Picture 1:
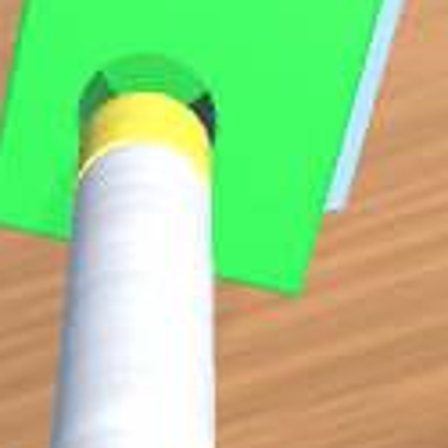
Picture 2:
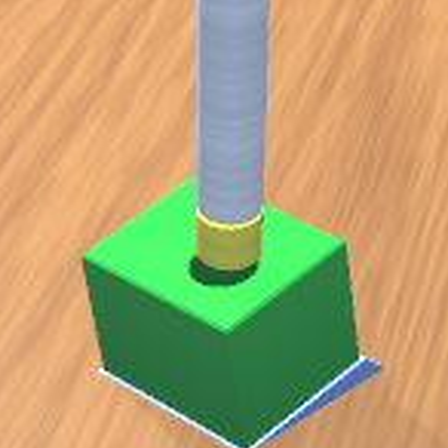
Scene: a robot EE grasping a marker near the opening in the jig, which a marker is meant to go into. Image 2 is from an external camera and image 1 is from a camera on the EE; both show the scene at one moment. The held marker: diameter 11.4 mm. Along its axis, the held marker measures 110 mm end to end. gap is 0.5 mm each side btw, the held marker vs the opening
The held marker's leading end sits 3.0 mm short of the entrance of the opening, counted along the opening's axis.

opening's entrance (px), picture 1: [146, 122]
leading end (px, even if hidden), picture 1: [145, 149]
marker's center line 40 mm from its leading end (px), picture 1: [135, 385]
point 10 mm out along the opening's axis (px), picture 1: [141, 156]
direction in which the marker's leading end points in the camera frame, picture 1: [-0.03, -0.60, 0.80]
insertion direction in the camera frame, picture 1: [-0.01, -0.49, 0.87]
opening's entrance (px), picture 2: [223, 264]
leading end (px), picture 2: [228, 253]
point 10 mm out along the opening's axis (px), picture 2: [216, 218]
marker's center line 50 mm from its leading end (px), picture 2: [232, 10]
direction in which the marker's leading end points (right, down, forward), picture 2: [0.01, 0.77, 0.63]
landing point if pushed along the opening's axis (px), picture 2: [231, 266]
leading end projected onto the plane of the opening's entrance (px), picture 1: [146, 138]
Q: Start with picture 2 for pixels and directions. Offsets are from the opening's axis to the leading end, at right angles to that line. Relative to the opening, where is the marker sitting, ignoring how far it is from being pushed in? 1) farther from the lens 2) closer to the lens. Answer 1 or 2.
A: 2
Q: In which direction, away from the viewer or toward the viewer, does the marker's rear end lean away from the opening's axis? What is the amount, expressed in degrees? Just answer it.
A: toward, 3°
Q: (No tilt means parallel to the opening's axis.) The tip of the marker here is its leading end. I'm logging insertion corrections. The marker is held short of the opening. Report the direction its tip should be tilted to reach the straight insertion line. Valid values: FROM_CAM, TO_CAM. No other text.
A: TO_CAM
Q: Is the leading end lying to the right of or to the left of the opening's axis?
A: right
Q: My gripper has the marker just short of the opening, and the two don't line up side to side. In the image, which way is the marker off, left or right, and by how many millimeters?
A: Right, 1.2 mm
